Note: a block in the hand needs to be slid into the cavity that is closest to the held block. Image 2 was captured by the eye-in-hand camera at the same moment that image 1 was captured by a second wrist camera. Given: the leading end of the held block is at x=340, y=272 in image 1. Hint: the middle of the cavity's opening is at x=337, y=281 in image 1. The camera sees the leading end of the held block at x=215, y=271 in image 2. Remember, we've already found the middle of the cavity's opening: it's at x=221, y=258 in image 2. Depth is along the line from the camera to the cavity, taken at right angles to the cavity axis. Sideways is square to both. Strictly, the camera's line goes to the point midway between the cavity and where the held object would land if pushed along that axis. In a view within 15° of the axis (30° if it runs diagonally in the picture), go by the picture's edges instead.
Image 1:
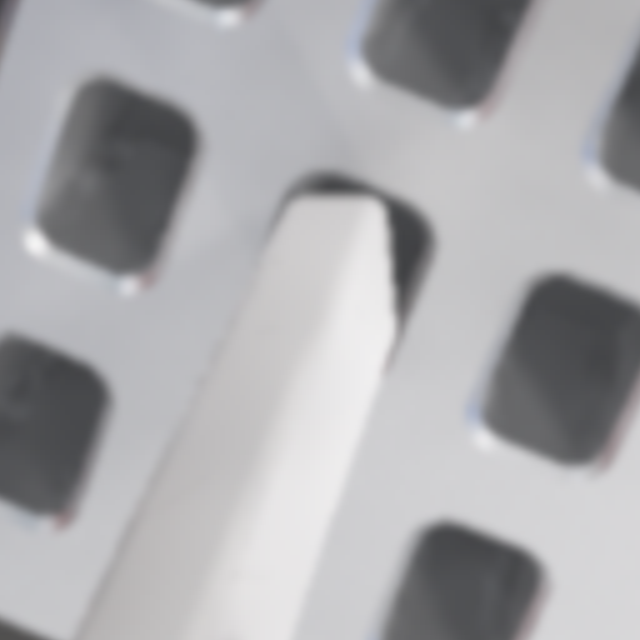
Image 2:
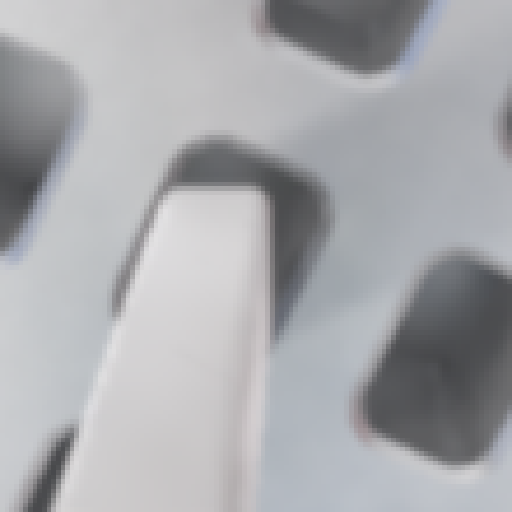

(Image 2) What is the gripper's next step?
Roll the block 25° clockwise, as seen from its tail end. Then guide it straight in.
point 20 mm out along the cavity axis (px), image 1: x=293, y=369
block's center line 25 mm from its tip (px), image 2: x=200, y=344
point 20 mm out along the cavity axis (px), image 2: x=214, y=319
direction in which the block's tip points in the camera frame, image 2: [0.00, -0.44, 0.90]
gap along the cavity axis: 0.4 mm
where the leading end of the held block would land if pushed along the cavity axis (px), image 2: x=215, y=270
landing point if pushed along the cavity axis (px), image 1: x=341, y=270
